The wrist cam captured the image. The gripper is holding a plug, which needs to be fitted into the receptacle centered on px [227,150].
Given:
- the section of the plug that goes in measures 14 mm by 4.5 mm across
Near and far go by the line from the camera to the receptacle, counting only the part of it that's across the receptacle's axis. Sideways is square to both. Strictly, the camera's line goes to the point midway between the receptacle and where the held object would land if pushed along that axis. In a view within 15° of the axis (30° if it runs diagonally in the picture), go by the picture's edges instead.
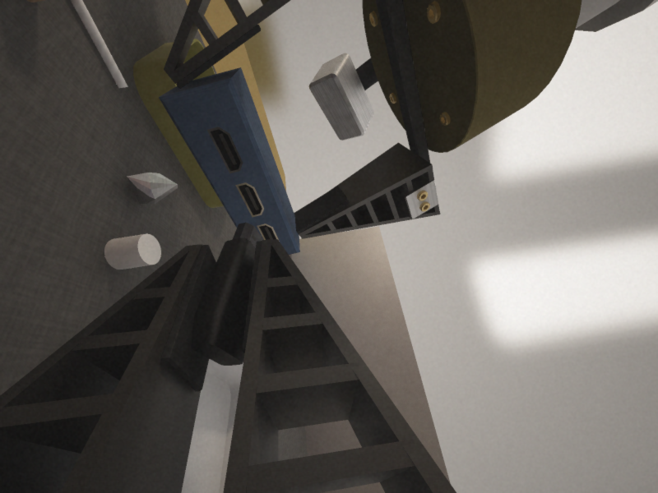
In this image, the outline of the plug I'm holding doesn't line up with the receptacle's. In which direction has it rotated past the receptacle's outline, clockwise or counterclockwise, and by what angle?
Counterclockwise, 5.7°.
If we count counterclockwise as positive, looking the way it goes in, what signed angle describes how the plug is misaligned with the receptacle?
5.7°
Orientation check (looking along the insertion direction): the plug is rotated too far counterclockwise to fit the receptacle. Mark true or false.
True
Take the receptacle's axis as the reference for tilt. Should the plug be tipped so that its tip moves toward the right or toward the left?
Its tip should move toward the left.
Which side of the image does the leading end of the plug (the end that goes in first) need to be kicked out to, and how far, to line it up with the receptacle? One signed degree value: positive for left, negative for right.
5.5°
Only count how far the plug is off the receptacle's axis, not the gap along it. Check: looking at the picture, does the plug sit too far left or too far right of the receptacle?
Too far right
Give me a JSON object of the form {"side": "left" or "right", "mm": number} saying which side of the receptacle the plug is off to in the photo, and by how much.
{"side": "right", "mm": 16}
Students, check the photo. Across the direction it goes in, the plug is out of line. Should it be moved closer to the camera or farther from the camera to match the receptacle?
Closer
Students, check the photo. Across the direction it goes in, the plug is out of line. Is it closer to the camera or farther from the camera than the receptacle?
Farther
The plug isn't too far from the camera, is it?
Yes, it is.
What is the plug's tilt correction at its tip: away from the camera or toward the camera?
The tip needs 6.7° away from the camera.
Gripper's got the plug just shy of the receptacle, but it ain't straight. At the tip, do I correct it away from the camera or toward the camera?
Away
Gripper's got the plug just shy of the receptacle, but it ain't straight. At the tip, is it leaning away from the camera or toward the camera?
Toward
